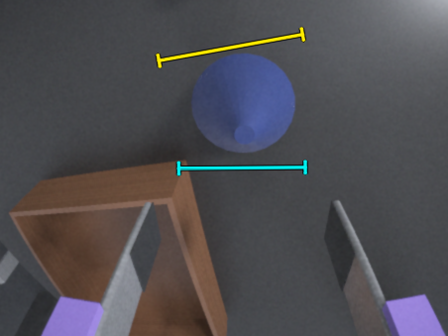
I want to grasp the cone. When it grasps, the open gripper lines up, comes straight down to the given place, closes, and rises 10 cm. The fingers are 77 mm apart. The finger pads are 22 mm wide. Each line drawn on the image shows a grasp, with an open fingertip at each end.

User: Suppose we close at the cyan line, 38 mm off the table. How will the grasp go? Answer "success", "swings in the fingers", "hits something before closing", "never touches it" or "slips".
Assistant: never touches it
